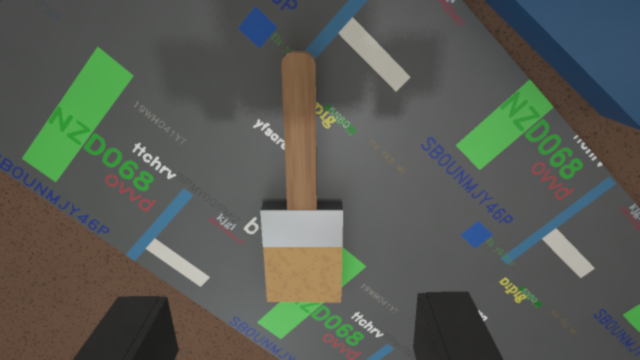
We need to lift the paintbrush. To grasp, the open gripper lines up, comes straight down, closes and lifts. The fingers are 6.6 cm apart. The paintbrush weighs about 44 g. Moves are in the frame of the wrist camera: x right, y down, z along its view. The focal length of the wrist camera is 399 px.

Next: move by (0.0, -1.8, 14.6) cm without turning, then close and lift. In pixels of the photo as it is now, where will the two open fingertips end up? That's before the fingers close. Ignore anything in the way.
(256, 213) and (359, 211)

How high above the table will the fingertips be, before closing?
0.4 cm

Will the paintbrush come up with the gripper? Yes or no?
Yes
